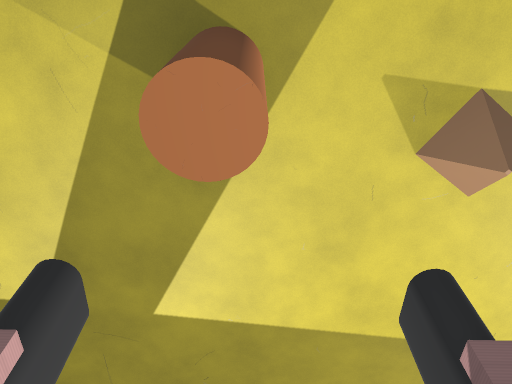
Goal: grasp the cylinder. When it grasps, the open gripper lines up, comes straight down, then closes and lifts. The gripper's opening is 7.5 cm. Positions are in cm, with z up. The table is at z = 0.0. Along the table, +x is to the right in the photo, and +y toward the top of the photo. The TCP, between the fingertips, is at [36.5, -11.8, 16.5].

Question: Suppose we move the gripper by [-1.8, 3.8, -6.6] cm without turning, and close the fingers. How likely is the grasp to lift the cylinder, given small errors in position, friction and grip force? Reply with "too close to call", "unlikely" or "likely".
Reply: unlikely

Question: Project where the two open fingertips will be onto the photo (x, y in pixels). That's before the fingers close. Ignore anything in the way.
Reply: [85, 71] and [305, 78]

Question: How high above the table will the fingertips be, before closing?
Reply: 9.9 cm
